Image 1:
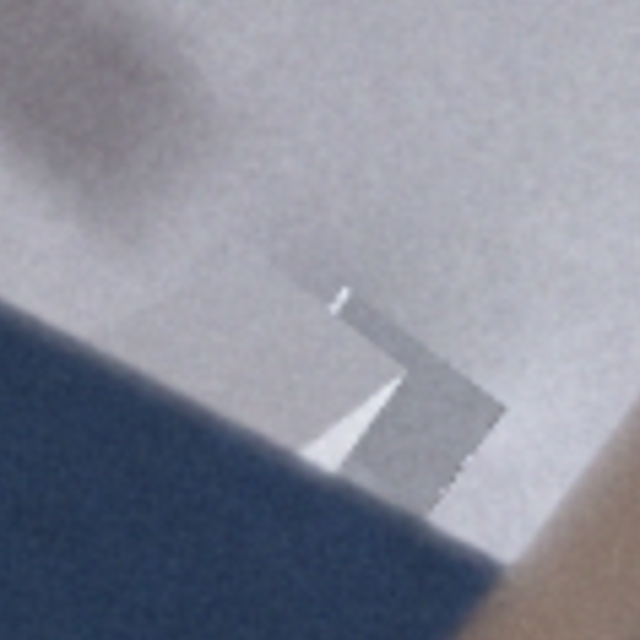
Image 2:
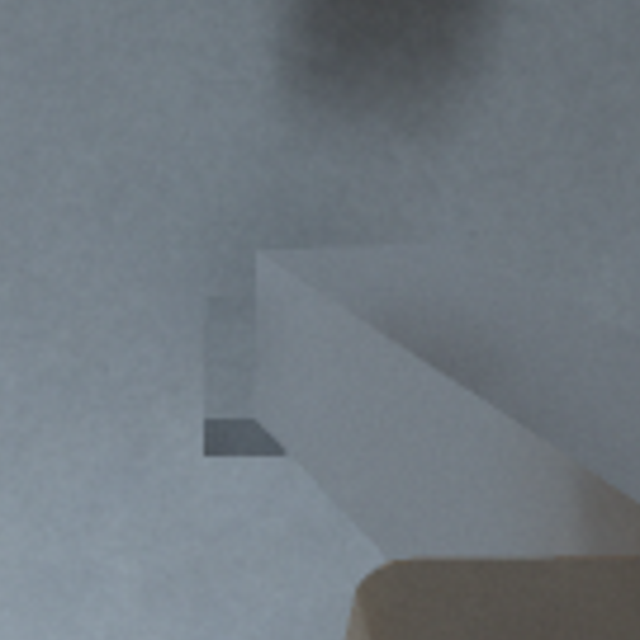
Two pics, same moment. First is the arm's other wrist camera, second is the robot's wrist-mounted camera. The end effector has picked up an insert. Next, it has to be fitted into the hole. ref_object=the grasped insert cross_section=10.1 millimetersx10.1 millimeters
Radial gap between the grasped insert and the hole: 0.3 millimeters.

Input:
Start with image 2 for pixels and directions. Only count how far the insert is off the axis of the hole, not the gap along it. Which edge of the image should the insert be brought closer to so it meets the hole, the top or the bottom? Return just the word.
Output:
bottom
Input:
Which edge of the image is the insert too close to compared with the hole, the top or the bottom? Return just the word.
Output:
top
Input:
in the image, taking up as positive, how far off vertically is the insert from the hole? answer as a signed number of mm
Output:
+4.9 mm
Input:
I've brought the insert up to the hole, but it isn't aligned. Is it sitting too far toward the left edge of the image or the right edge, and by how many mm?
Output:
The right edge, 0.9 mm
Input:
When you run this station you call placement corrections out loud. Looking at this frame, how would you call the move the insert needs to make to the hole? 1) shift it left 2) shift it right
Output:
1
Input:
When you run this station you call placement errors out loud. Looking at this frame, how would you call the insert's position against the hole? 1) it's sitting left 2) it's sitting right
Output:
2
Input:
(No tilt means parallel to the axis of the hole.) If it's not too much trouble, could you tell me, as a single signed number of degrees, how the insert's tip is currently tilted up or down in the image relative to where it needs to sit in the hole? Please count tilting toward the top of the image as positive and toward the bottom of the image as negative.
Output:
-4°
